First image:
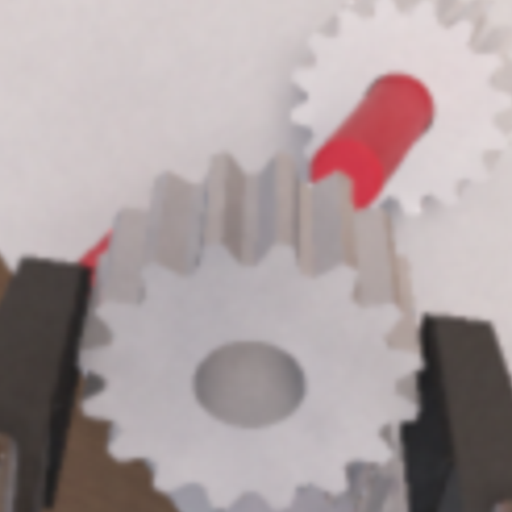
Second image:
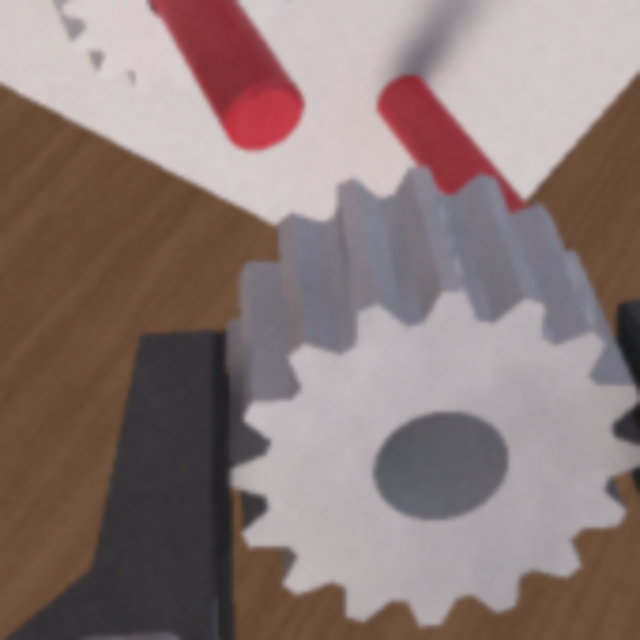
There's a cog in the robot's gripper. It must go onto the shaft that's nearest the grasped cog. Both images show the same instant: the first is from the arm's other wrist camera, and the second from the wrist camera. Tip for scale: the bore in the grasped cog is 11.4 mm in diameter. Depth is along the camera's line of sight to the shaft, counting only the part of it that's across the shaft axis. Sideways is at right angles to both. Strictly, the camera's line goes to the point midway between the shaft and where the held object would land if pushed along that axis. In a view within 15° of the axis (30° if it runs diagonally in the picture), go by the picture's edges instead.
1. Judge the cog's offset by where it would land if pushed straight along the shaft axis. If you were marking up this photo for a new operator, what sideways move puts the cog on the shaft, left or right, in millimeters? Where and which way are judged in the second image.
Left, 1.3 mm

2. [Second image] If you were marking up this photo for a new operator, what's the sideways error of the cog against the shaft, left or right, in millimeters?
Right, 1.3 mm

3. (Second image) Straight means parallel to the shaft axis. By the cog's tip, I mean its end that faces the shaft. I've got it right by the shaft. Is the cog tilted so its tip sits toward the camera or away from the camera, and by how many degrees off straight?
Tip away from the camera, 15°

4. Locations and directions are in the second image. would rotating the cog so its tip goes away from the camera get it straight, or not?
no

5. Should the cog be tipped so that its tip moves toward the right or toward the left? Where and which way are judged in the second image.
Its tip should move toward the left.

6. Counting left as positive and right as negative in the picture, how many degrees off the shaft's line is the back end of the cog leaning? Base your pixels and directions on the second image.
14°
